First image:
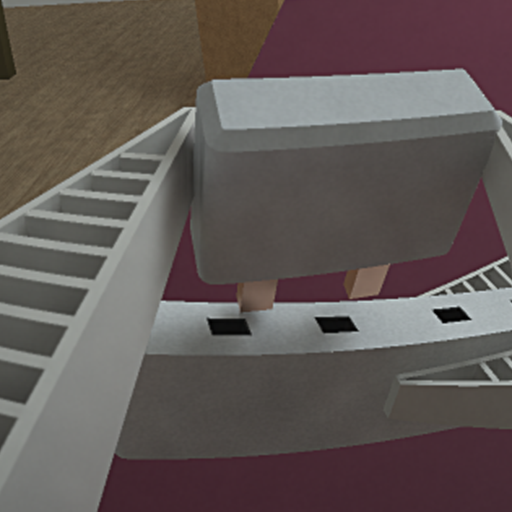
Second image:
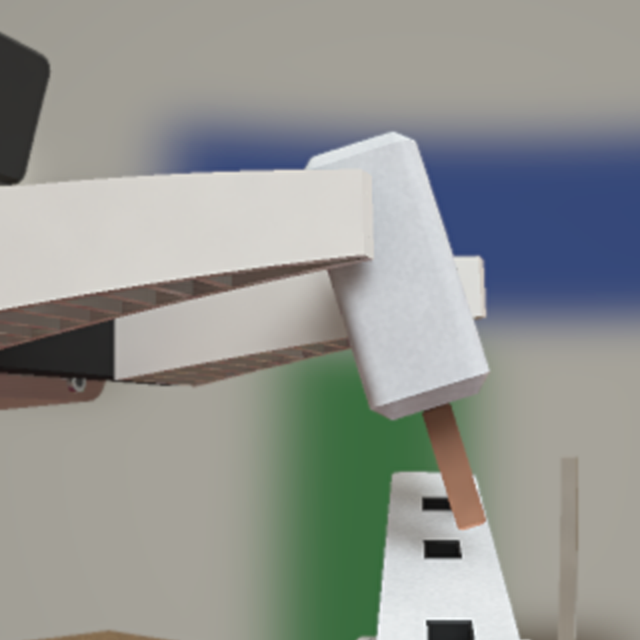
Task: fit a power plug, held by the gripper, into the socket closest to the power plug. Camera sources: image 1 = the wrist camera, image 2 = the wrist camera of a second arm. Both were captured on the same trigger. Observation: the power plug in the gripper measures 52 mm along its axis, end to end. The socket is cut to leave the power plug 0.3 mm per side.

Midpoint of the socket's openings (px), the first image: (284, 326)
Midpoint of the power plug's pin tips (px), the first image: (308, 298)
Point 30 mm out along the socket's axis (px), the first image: (317, 195)
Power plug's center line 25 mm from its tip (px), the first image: (328, 218)
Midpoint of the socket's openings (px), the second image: (439, 524)
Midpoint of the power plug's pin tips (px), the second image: (469, 511)
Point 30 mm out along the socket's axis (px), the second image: (443, 334)
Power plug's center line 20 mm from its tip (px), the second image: (430, 384)
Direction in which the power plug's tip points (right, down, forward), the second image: [0.30, 0.95, 0.06]
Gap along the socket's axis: 4.0 mm
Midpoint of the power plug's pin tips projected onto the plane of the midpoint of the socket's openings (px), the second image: (468, 536)
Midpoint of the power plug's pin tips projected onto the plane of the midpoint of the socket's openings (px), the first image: (304, 313)
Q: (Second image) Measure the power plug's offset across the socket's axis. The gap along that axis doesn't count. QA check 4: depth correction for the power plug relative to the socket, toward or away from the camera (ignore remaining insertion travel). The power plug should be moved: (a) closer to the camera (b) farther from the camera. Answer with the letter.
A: b
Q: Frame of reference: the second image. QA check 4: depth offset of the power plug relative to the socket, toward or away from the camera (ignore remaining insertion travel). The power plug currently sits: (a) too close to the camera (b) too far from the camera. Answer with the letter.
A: a
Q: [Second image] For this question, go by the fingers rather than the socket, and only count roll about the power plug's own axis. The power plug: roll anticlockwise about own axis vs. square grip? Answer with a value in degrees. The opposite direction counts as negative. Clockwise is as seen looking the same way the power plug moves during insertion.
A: 17
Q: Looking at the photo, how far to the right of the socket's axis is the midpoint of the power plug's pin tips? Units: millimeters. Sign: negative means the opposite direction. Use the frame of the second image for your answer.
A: 4.5
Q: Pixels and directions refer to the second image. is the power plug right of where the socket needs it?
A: yes
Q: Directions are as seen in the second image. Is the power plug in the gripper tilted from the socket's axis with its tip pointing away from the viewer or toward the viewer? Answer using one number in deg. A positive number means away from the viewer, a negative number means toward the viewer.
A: -9
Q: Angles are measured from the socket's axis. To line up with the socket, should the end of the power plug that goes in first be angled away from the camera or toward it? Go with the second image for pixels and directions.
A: away
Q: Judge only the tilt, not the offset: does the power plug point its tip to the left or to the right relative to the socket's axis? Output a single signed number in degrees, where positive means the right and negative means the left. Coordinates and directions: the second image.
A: 19
